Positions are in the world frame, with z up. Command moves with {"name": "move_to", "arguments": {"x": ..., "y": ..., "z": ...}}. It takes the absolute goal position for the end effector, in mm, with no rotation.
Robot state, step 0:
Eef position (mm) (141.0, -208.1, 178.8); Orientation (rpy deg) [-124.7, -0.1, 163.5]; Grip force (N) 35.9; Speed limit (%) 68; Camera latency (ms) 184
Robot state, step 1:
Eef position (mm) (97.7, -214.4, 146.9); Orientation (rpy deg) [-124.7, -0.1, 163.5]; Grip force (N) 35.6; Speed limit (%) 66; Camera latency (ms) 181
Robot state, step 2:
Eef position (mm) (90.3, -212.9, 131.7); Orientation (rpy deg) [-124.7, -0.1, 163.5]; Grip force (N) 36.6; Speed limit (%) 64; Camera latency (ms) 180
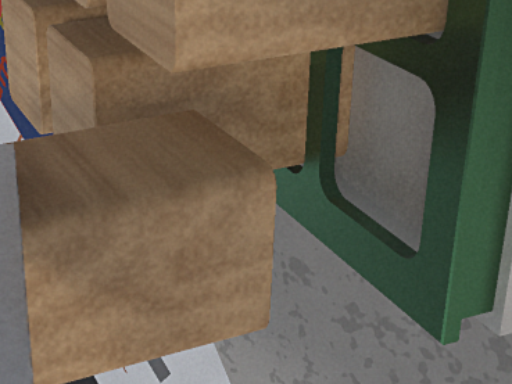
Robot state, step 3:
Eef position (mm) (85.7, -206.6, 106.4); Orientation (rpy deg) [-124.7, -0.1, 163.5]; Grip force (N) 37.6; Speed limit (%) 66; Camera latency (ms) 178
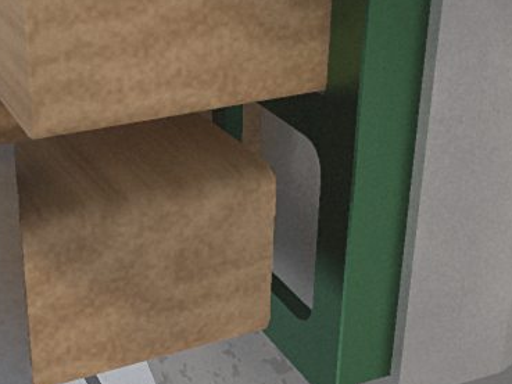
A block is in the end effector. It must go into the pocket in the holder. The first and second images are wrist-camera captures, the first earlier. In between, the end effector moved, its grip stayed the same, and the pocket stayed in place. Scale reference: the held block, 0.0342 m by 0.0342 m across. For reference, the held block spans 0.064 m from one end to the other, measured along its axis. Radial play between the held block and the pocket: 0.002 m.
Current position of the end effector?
(85.7, -206.6, 106.4)
